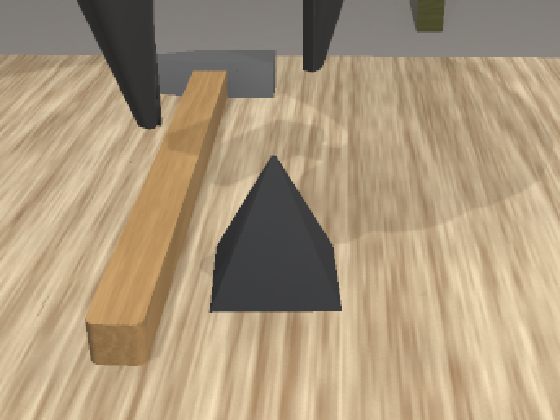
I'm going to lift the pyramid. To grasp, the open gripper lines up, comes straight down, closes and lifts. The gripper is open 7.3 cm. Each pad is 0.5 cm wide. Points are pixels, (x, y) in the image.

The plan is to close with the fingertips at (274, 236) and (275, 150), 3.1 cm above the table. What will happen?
It's held firmly, and lifts cleanly.
